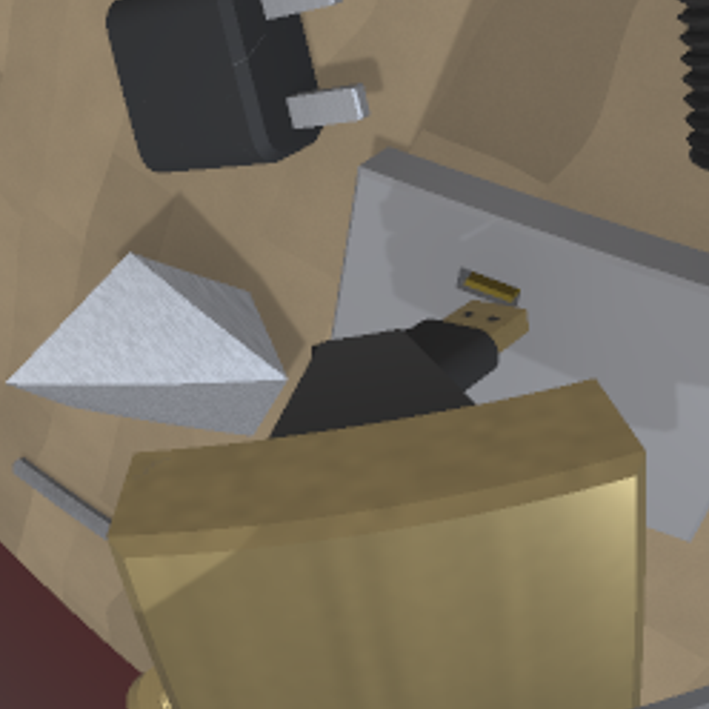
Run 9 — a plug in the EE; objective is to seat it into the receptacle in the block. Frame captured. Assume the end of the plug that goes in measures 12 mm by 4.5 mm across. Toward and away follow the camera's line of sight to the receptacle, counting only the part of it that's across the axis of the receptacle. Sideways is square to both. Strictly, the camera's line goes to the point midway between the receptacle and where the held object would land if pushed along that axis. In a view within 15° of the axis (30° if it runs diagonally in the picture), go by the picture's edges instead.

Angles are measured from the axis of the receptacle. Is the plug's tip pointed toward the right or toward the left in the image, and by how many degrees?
Toward the right, 11°
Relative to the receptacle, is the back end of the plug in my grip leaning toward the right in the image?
No
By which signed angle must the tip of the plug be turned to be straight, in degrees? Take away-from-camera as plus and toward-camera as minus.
+8°
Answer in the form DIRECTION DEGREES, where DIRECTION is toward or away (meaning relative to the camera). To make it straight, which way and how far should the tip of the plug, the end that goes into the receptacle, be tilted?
away 8
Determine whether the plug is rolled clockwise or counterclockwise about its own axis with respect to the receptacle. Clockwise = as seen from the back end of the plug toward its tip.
Counterclockwise
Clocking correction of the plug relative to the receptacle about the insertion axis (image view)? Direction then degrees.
CW 20 deg
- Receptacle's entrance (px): (487, 288)
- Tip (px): (500, 314)
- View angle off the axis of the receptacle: 34°
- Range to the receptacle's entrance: 16.3 cm
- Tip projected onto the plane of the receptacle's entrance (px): (512, 299)
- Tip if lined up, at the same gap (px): (475, 303)
